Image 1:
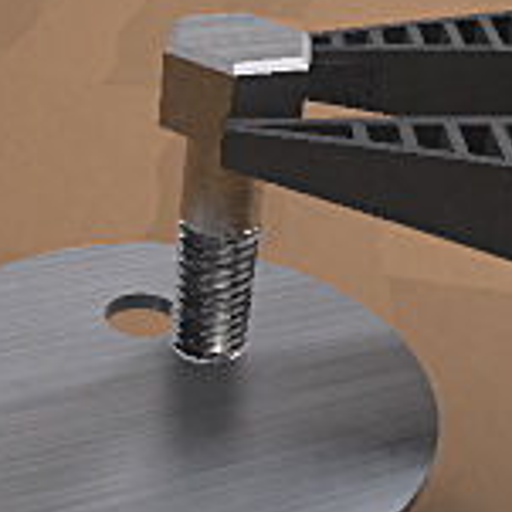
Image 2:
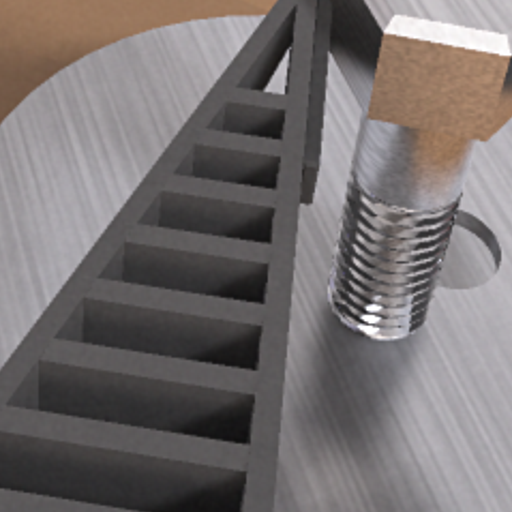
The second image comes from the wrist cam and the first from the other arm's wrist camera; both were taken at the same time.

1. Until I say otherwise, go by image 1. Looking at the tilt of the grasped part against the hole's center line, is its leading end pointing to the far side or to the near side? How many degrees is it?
Far side, 1°
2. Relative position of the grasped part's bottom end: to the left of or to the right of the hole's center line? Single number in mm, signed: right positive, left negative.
13
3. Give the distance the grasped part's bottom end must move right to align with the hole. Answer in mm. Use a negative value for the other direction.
-13
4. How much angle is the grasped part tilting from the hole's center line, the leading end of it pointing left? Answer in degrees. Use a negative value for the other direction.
1
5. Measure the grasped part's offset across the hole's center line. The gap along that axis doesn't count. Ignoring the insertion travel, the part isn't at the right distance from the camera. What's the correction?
Move it farther from the camera.
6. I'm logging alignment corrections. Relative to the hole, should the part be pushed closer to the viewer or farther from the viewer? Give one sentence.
It should be pushed farther from the viewer.
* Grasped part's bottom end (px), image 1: [206, 344]
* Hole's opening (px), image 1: [143, 314]
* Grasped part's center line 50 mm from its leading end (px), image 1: [231, 119]
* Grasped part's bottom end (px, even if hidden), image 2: [378, 298]
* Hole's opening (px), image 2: [449, 246]
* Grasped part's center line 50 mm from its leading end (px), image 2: [433, 62]
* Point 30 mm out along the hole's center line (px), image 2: [488, 114]
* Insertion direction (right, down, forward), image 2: [-0.07, 0.77, 0.63]
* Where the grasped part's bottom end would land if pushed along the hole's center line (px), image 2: [376, 304]
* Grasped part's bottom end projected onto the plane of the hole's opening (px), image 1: [205, 349]
